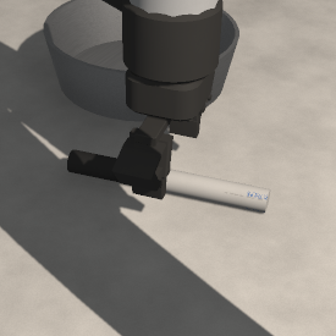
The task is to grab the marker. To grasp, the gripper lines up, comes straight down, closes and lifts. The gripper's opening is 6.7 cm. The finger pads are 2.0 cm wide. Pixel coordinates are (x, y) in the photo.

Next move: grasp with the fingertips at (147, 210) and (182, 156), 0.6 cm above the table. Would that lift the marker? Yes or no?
Yes
